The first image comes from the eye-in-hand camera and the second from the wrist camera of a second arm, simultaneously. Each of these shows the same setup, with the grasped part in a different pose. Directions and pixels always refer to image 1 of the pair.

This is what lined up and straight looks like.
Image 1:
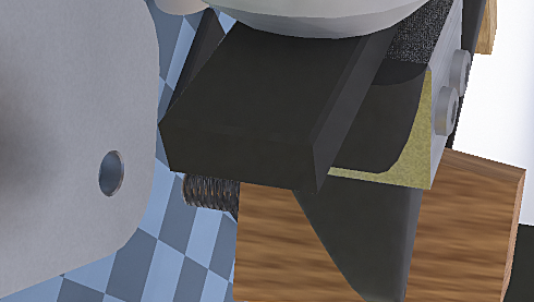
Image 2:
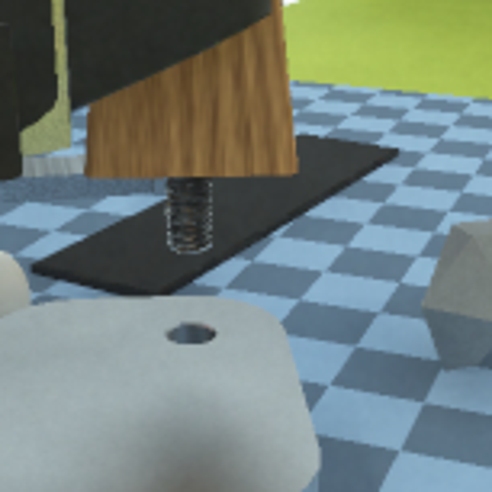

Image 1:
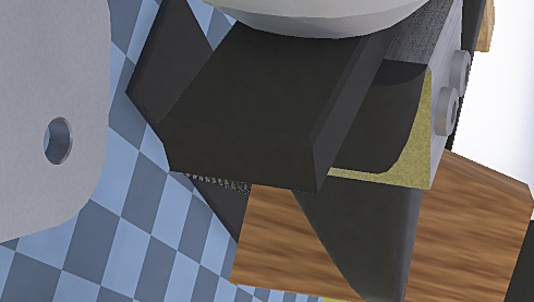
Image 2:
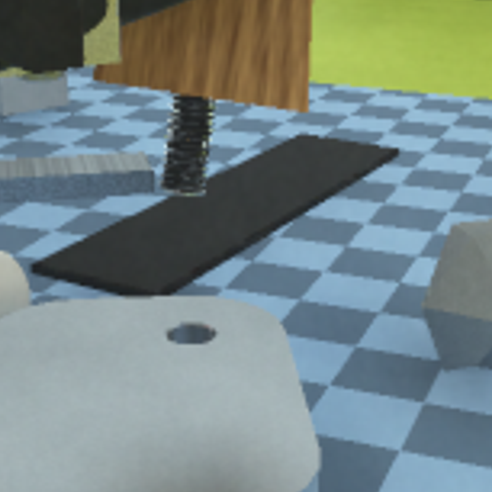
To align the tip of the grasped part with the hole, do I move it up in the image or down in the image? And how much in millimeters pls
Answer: down, 1 mm
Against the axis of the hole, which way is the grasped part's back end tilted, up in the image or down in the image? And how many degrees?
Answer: down, 8°

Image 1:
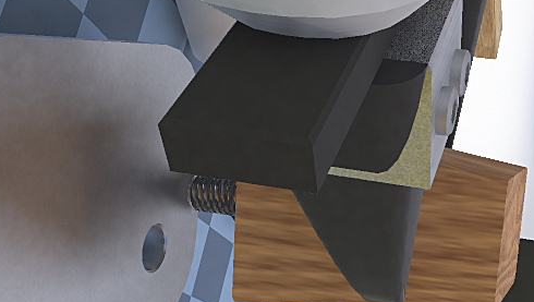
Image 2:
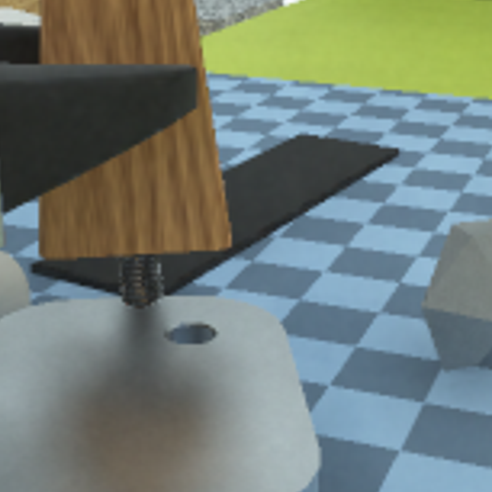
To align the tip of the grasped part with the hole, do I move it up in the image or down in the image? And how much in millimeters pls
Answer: down, 12 mm
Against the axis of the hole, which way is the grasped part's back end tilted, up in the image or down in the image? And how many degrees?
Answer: up, 1°

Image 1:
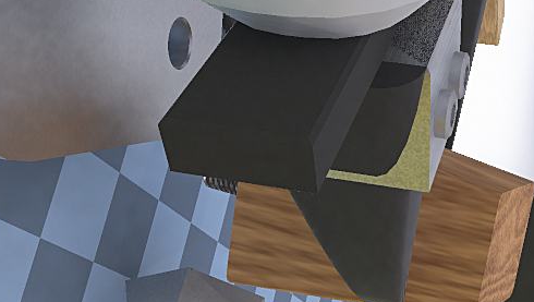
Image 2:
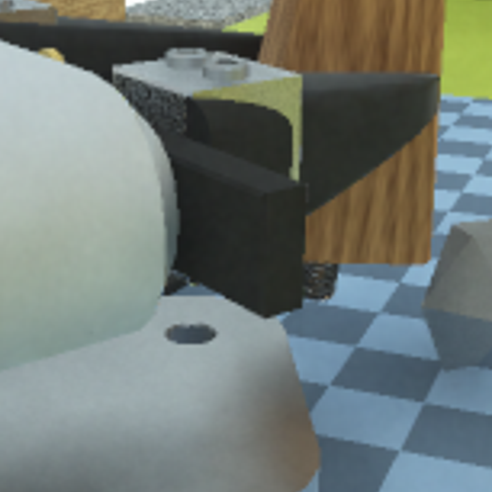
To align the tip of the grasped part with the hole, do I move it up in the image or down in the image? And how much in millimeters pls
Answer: up, 23 mm
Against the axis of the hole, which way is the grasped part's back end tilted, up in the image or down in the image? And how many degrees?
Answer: down, 5°

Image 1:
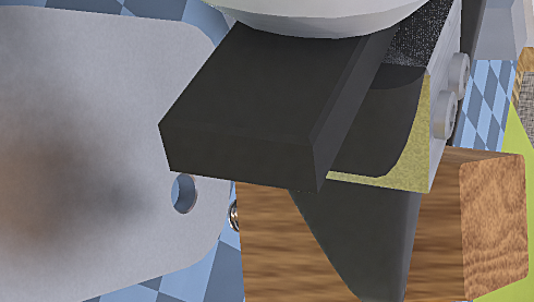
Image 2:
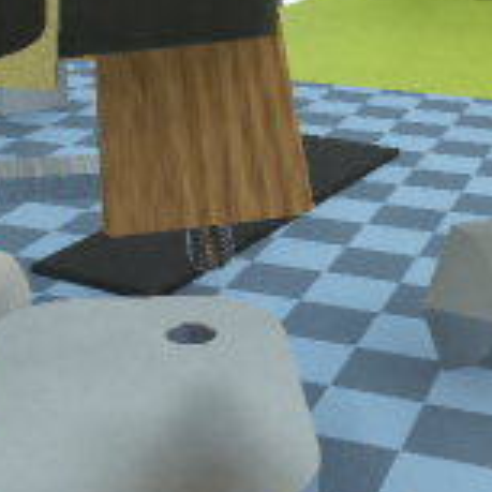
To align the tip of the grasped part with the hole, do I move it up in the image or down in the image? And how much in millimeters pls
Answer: up, 4 mm
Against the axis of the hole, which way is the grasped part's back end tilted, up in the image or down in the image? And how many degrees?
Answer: up, 3°
